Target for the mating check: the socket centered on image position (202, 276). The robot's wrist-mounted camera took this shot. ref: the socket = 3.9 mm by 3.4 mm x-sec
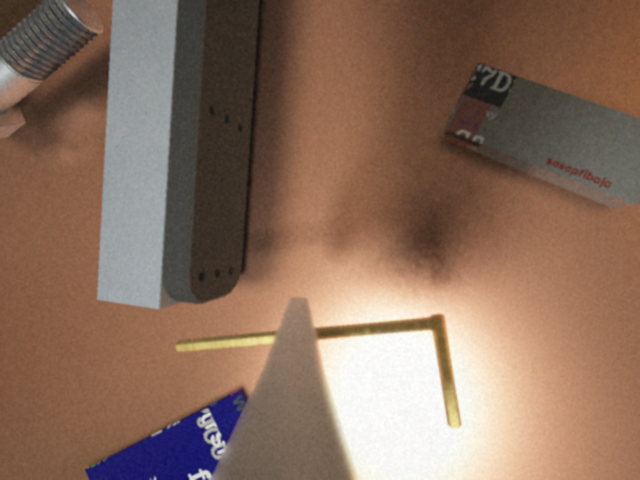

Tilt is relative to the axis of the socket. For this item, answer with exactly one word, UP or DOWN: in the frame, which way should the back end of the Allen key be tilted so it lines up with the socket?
DOWN
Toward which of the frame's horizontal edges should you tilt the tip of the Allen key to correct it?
Toward the top edge
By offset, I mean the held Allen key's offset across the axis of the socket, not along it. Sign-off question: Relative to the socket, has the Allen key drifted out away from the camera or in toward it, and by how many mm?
In toward the camera, 11.3 mm
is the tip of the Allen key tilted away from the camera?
yes
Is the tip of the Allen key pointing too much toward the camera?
No
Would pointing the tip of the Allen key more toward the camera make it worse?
No
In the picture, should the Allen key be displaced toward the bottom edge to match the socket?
No
